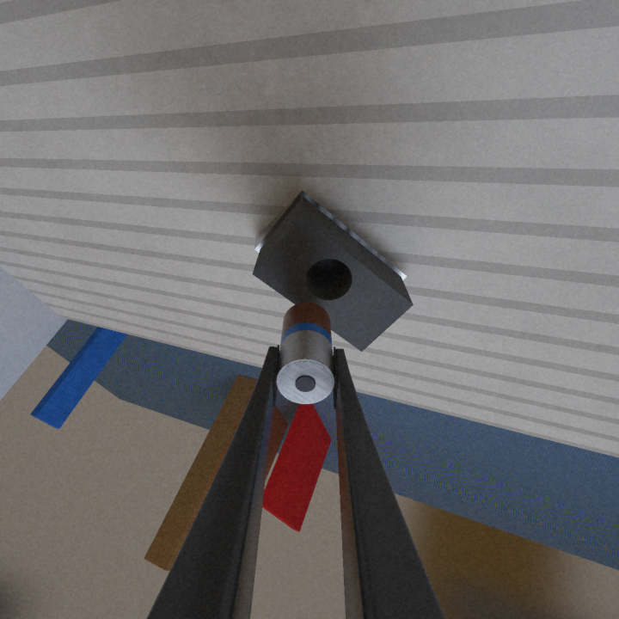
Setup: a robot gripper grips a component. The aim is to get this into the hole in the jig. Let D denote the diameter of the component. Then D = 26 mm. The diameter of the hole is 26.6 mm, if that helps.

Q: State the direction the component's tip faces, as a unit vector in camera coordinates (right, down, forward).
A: [0.01, -0.49, 0.87]
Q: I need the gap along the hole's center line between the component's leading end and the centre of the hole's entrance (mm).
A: 22 mm
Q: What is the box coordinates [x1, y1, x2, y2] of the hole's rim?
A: [306, 258, 352, 300]
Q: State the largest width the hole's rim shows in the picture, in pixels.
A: 46 px
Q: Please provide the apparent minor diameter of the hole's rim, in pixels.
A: 41 px
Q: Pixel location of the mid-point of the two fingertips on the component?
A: [306, 358]
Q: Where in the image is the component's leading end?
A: [306, 322]
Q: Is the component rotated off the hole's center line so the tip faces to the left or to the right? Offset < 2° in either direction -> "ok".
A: ok
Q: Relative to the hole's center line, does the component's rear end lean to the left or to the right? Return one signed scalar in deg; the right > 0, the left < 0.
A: 0
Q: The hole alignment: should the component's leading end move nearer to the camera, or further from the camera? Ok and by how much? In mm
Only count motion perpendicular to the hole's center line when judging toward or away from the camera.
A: Nearer, 15 mm
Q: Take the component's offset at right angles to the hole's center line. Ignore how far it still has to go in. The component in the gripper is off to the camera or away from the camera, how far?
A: Away from the camera, 15 mm.
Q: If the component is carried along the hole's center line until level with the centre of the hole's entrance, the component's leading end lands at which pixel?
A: [307, 302]
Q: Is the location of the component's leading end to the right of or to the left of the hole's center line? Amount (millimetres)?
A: Left, 13 mm
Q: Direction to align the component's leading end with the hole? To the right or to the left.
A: Right
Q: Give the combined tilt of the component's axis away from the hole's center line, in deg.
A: 0°
